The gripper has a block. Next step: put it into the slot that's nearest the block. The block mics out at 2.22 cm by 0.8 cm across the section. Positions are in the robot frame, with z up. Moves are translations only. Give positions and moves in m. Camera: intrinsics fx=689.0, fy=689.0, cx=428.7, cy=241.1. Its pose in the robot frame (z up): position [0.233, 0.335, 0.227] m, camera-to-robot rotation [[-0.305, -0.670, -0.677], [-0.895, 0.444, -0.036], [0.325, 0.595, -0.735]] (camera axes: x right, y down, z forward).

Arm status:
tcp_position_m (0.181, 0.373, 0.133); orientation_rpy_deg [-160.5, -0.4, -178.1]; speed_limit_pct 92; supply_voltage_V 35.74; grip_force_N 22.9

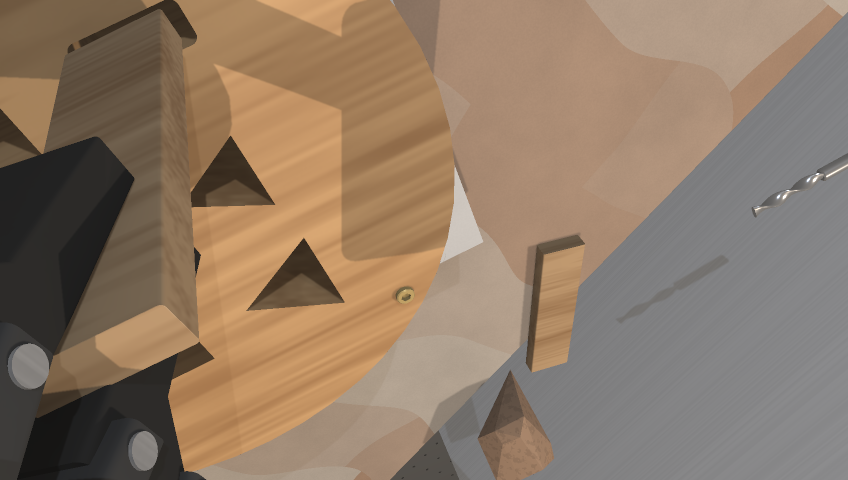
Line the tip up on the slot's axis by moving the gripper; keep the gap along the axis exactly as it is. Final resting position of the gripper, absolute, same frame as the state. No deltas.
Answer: (0.180, 0.372, 0.133)
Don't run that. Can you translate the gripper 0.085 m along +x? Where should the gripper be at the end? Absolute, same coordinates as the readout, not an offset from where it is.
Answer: (0.266, 0.373, 0.133)
